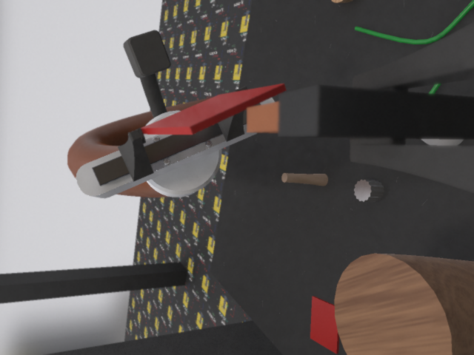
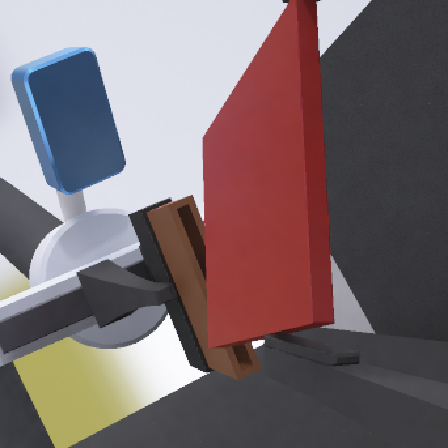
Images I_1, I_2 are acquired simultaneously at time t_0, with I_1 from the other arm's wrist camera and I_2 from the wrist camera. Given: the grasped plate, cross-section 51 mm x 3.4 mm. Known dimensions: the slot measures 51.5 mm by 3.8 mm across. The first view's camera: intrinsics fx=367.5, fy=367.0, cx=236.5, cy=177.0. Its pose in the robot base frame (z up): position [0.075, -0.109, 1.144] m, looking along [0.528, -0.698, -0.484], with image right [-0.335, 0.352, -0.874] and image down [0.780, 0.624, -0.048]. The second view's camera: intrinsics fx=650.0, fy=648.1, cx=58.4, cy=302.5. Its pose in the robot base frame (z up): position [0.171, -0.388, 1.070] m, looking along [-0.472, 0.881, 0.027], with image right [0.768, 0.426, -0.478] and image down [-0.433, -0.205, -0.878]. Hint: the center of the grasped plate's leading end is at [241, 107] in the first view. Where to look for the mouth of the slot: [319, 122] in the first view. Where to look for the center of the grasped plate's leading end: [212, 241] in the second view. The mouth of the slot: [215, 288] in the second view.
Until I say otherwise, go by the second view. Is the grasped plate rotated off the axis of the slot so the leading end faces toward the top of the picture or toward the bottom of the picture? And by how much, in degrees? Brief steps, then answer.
Leading end at [212, 241]
50 mm back along its center line: [292, 171]
If it were straight, that would be at [320, 227]
The difference has a component of 56.6 px toward the top of the picture
At about 6.22 px/mm, that's 56.6 / 6.22 = 9.1 mm
Its back end leans asin(9.1 / 50) = 10° that way, so its leading end points toward the bottom of the picture
Final answer: 10 degrees down
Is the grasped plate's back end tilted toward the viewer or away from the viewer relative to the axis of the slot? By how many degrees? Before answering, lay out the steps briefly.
Leading end at [212, 241]
50 mm back along its center line: [292, 171]
If it were straight, that would be at [320, 227]
The difference has a component of 25.3 px toward the viewer
At about 5.89 px/mm, that's 25.3 / 5.89 = 4.3 mm
Its back end leans asin(4.3 / 50) = 5° that way, so its leading end points away from the viewer
Final answer: 5 degrees toward
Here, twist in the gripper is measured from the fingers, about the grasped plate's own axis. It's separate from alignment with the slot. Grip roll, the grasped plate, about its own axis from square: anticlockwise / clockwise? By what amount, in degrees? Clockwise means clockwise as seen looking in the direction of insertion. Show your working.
Across its leading end, its midline runs from [208, 138] to [215, 348]
Square in the fingers, that would run from [209, 138] to [214, 348]
So it's rolled about 0°
Final answer: 0 degrees
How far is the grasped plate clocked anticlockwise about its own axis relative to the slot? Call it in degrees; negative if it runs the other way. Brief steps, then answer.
Across its leading end, its midline runs from [208, 138] to [215, 348]
Matched to the slot, that would run from [166, 146] to [258, 339]
So it's rolled about 24° clockwise
Final answer: -24
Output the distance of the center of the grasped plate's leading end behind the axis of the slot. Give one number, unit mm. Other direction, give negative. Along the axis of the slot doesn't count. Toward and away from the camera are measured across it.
-12.9
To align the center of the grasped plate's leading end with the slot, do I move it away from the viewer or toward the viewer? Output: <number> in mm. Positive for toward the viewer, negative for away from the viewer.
-12.9
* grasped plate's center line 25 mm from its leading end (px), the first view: [212, 110]
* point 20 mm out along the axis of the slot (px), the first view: [291, 124]
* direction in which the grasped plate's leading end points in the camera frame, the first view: [0.54, 0.10, -0.83]
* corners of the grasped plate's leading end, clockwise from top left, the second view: [201, 138], [215, 138], [222, 348], [208, 348]
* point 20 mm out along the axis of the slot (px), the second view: [242, 290]
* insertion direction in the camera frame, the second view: [-0.12, -0.05, 0.99]
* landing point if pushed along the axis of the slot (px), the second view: [172, 246]
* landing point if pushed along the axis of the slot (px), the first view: [278, 99]
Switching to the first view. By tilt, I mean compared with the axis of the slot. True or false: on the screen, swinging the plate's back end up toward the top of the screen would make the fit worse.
True
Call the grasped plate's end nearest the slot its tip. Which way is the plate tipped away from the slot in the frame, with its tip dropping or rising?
dropping
